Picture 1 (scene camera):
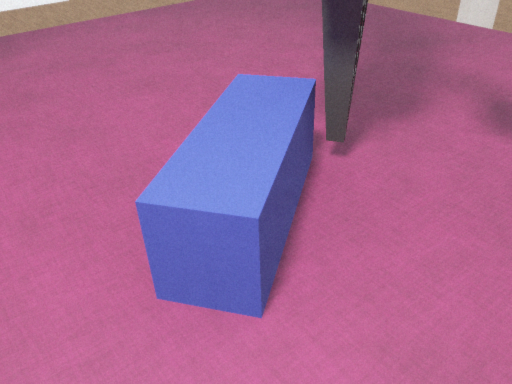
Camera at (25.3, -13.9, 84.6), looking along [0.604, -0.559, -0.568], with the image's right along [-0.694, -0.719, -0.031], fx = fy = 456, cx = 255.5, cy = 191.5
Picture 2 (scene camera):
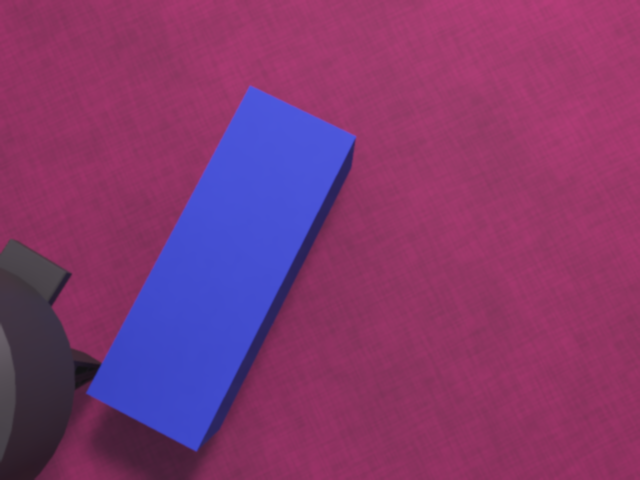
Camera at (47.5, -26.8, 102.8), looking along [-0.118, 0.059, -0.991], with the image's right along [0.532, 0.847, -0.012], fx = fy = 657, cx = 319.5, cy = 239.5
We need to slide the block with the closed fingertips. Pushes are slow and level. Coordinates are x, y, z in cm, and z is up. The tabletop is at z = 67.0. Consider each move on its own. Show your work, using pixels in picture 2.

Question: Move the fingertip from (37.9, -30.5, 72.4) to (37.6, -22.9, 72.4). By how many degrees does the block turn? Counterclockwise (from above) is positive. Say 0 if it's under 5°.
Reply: Center of mass: (233, 267)
Path: (150, 194) to (285, 106)
Looking along the push, its line passes 4.7 cm left of the center of mass.
Pushing on the left turns it clockwise.
Answer: -13

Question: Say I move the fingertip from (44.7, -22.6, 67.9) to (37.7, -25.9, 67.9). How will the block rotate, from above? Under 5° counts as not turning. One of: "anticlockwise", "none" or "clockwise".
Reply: Center of mass: (233, 267)
Path: (366, 239) to (244, 163)
Looking along the push, its line passes 5.0 cm right of the center of mass.
Pushing on the right turns it counterclockwise.
Answer: anticlockwise

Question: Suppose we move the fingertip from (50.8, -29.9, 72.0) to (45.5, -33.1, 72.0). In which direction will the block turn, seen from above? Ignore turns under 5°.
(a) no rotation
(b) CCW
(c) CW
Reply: Center of mass: (233, 267)
Path: (308, 424) to (188, 362)
Looking along the push, its line passes 4.9 cm left of the center of mass.
Pushing on the left turns it clockwise.
Answer: c
